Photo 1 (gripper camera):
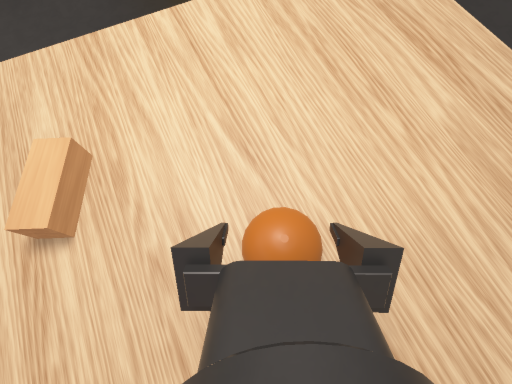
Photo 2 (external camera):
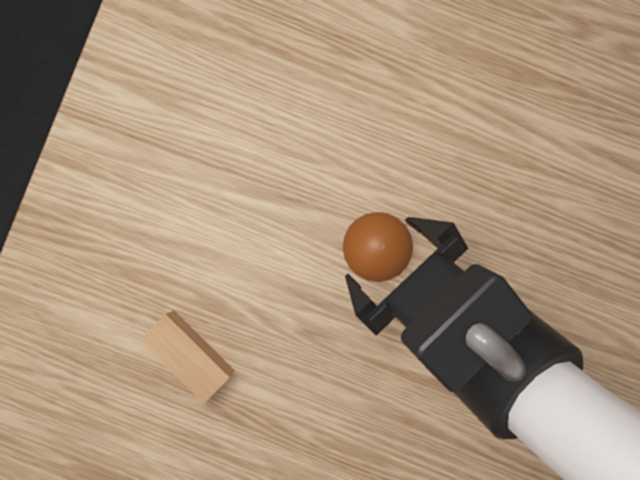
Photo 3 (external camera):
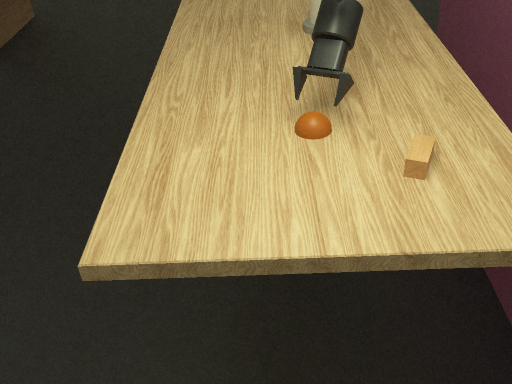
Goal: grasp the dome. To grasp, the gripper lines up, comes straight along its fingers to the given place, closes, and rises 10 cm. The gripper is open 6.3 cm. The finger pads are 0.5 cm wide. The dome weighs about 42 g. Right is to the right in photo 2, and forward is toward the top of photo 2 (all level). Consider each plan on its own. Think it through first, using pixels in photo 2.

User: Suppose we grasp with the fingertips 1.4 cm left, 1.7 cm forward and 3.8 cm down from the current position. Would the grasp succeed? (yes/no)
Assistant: Open fingertips: (331, 253) and (382, 204)
Their height above the table: 1.7 cm
Way in: clear.
The fingers overlap it by 2.4 cm from their tips.
They meet a corner or a slope.
That's too steep for friction to hold.
Answer: no

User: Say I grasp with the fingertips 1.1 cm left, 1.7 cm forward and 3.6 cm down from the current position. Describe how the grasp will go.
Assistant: Open fingertips: (334, 253) and (386, 204)
Their height above the table: 1.8 cm
Way in: clear.
The fingers overlap it by 2.1 cm from their tips.
They meet a corner or a slope.
That's too steep for friction to hold.
Answer: It slips out of the fingers as they lift.

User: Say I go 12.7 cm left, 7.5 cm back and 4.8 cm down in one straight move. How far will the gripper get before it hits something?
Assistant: Path of the gripper's tip: (377, 247) to (231, 331)
Height above the table: 5.4 cm to 0.6 cm
After 13.3 cm, a finger hits the block at (229, 377).
Answer: About 13.3 cm
